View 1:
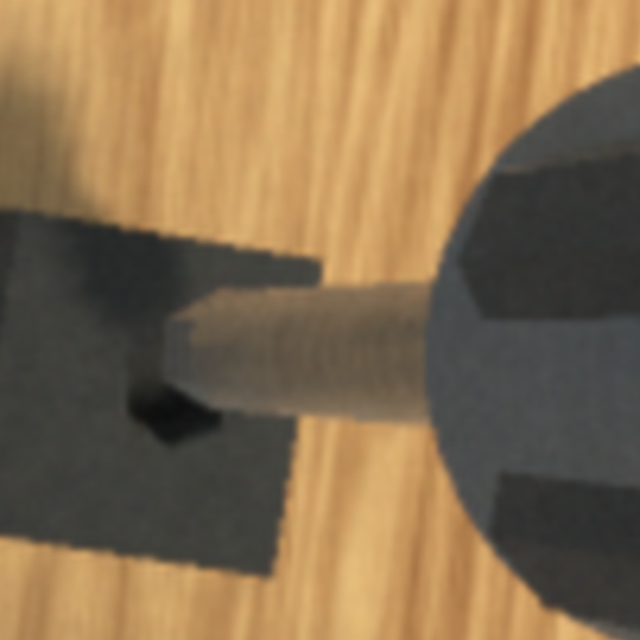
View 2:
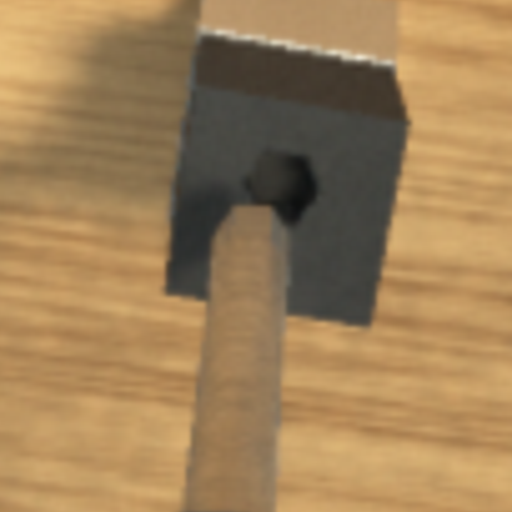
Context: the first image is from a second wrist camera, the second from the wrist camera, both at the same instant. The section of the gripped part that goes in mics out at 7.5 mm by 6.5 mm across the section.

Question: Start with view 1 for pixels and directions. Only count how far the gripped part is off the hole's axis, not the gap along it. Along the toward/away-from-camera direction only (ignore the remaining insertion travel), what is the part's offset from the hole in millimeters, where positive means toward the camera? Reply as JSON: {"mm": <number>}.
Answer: {"mm": 2.6}
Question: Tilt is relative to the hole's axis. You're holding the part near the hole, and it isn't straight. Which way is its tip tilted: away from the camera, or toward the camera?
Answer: away
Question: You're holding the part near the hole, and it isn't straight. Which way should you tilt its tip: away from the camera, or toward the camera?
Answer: toward
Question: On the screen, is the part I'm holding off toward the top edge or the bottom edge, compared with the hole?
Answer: top
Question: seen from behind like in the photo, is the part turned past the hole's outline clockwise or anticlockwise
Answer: anticlockwise
